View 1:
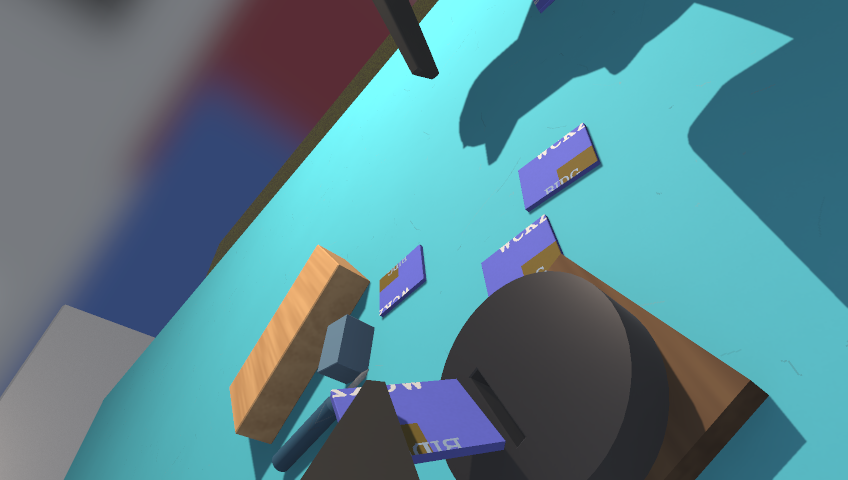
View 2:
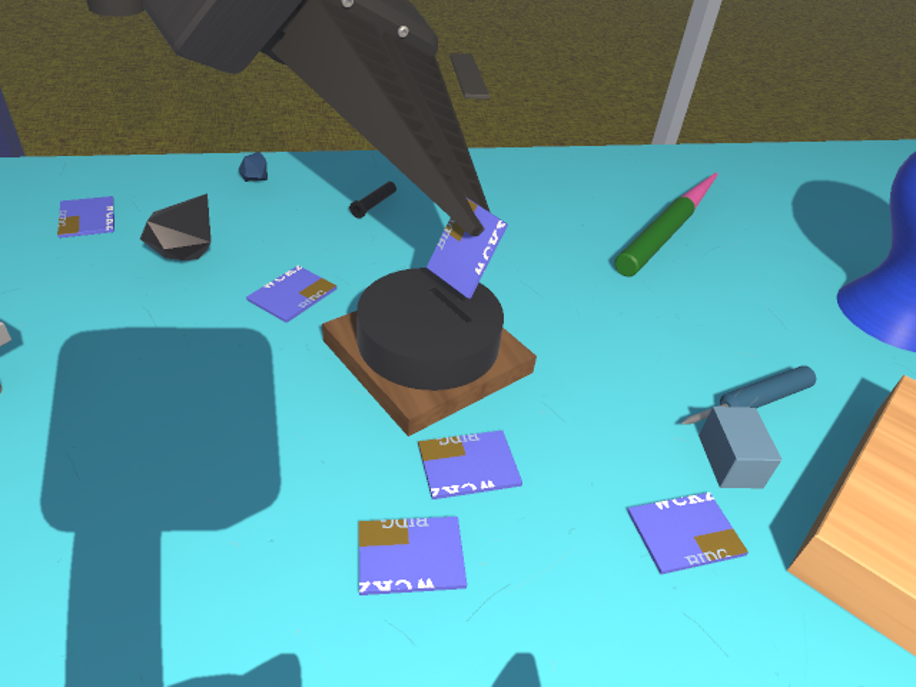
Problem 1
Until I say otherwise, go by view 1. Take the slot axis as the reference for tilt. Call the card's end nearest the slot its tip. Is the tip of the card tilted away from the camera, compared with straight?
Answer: No
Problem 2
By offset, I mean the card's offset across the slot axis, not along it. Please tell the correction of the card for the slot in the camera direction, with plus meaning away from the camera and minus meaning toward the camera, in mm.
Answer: +3.2 mm
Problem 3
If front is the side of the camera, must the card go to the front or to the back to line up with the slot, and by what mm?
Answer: To the back, 3.2 mm.
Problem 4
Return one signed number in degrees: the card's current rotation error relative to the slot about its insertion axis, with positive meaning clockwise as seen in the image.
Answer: -5.8
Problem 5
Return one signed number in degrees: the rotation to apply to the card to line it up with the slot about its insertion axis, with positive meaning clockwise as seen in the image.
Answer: 5.8
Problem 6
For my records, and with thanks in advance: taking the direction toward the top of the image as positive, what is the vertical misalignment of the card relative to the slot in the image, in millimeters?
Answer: -2.9 mm
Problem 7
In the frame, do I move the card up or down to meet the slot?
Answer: up
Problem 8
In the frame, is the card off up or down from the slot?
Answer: down
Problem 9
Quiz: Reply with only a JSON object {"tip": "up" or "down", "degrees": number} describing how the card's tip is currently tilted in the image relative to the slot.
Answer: {"tip": "up", "degrees": 25.8}
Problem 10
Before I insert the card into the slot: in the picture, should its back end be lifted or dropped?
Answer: Lifted
